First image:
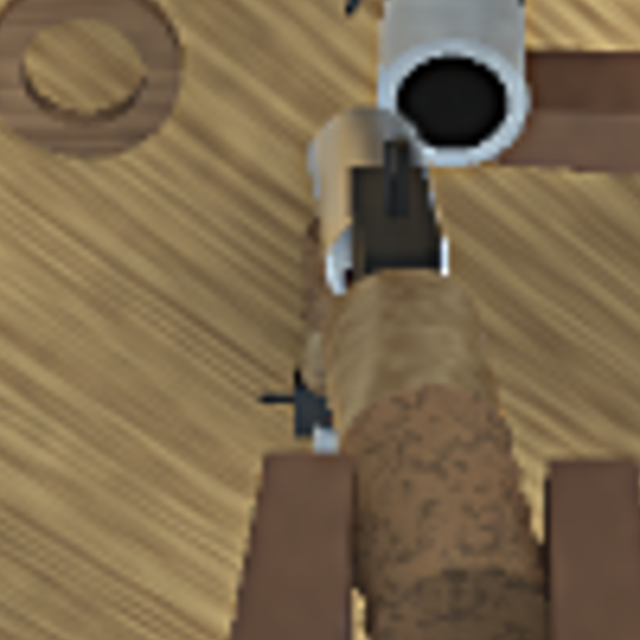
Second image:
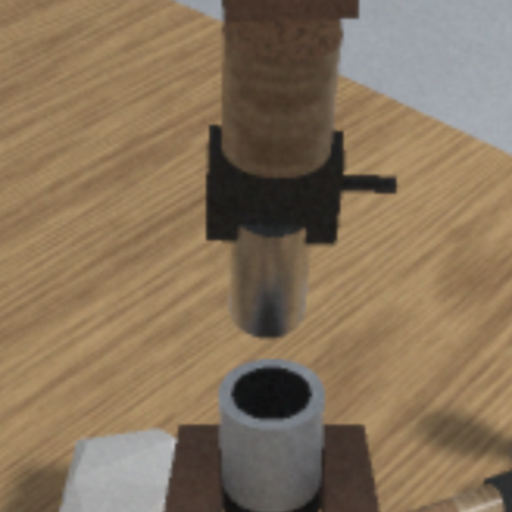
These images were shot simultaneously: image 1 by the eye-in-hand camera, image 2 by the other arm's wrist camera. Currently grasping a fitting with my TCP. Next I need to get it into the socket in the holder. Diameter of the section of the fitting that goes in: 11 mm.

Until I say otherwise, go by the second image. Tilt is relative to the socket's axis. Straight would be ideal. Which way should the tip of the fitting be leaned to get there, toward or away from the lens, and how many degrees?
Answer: Toward the lens, 8°
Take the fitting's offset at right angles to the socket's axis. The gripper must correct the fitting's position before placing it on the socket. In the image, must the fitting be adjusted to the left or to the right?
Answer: To the right
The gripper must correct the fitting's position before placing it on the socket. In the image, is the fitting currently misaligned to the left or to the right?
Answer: To the left
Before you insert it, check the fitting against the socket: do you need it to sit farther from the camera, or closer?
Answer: Closer
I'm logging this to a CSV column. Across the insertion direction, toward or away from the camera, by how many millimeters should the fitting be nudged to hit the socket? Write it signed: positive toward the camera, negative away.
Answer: 8
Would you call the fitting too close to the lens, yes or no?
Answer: No
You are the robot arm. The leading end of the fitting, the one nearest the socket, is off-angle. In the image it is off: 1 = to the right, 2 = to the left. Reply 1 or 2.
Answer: 2
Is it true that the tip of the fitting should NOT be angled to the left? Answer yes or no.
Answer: yes
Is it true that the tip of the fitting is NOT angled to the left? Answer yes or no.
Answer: no
